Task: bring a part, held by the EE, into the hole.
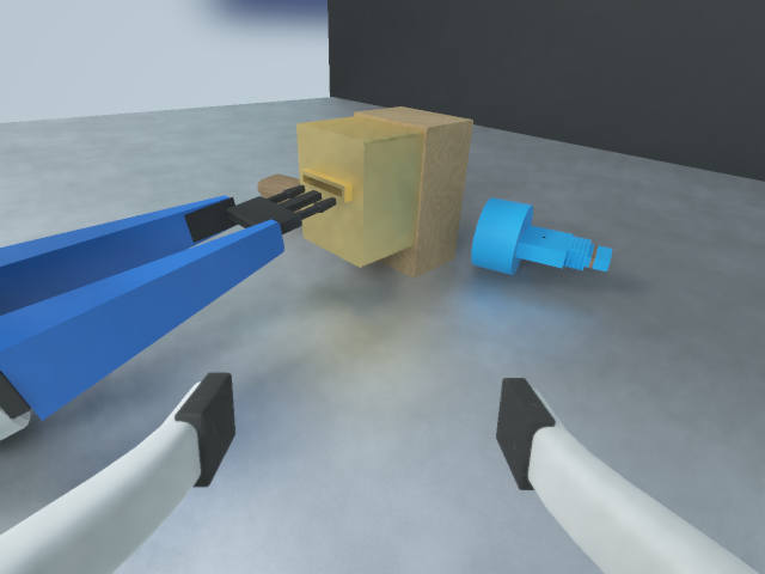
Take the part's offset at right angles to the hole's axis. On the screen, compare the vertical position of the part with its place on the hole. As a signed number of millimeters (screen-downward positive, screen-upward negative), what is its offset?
+5 mm

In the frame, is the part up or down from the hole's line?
It's down from the line in the frame.

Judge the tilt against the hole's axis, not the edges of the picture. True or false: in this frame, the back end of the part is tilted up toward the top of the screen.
False

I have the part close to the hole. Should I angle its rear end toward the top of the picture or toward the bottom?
Top

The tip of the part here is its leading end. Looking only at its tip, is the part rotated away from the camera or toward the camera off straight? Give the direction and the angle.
Toward the camera, 3°

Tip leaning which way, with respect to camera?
Toward the camera.
